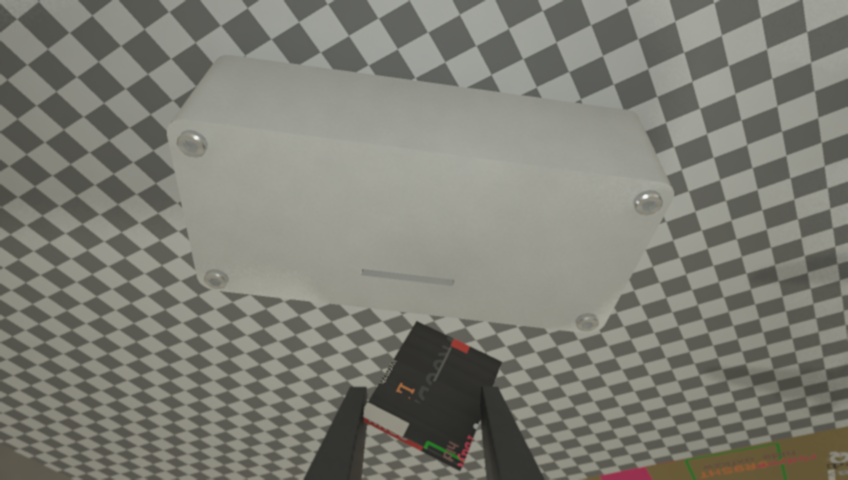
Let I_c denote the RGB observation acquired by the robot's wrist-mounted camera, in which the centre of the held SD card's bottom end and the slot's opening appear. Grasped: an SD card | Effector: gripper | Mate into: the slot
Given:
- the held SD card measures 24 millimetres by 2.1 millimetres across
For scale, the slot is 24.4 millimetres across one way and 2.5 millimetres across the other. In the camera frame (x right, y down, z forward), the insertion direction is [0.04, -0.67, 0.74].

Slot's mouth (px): (408, 277)
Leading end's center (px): (458, 342)
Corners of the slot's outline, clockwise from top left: (362, 268), (454, 279), (452, 286), (361, 275)
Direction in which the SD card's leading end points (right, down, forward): [0.37, -0.52, 0.77]
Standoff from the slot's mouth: 13.8 mm
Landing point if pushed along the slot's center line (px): (457, 302)
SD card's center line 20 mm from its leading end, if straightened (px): (458, 413)
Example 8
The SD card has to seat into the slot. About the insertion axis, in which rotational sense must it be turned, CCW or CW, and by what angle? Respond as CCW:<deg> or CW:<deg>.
CCW:6
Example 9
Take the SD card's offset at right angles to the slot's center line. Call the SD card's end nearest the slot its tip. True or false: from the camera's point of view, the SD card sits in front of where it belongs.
False
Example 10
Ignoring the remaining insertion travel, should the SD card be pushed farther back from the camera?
No.
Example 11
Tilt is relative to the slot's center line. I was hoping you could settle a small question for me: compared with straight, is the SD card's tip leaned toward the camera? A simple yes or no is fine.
No
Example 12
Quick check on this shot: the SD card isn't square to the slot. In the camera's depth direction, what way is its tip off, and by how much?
Away from the camera, 8°
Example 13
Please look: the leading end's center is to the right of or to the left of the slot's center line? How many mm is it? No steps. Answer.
13.6 mm right
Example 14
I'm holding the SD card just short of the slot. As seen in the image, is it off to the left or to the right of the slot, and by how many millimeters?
To the right, 13.6 mm
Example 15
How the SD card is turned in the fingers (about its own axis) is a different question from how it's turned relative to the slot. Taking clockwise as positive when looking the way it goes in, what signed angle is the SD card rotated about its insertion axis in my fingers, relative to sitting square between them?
15°
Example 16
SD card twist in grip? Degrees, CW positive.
+15°
